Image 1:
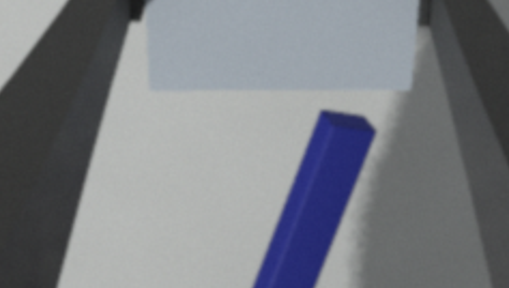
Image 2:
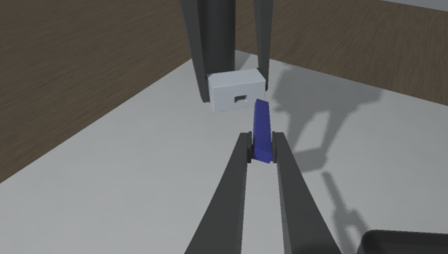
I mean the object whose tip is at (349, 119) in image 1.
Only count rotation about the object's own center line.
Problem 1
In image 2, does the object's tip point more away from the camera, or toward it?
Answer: Away
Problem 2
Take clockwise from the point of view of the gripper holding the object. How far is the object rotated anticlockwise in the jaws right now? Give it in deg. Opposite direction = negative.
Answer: -19
